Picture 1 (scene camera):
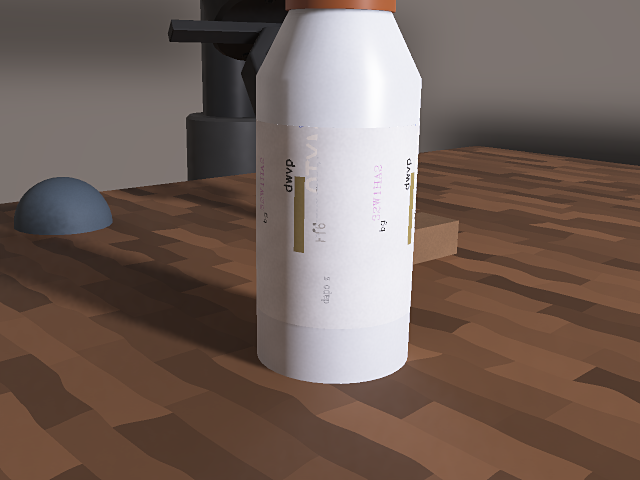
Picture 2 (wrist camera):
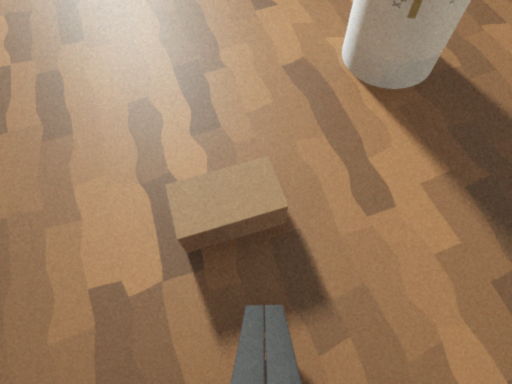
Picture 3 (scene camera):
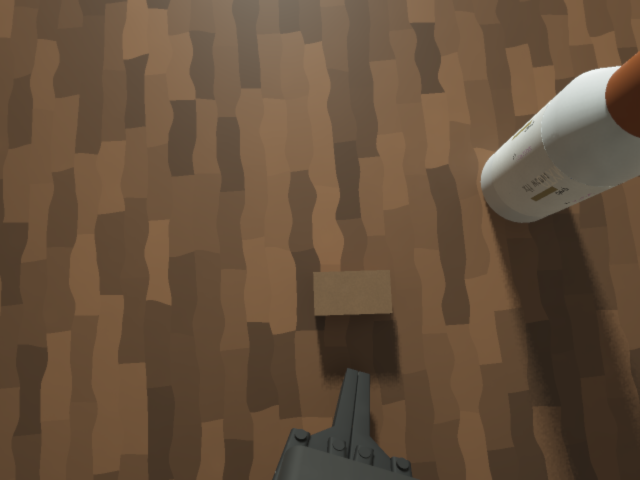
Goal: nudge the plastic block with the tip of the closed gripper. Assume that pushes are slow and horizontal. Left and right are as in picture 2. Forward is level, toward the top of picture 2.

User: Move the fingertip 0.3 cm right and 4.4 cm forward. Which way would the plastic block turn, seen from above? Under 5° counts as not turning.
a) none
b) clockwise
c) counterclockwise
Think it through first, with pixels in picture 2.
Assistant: The push goes from [264, 326] to [272, 197].
In picture 2, it goes mostly up.
The center of mass is at [227, 204].
The push's line passes right of the center of mass.
Pushing up, right of the center of mass, turns it counterclockwise.
Answer: c
